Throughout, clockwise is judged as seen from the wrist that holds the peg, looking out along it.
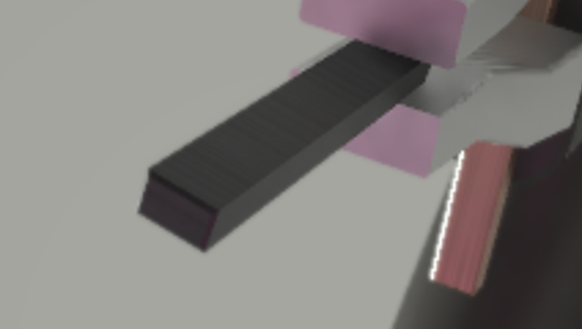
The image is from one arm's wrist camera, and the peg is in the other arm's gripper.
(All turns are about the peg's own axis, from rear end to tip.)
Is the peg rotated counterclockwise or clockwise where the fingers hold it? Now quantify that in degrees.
Counterclockwise, 11.3°
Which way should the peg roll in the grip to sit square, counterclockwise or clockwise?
Clockwise
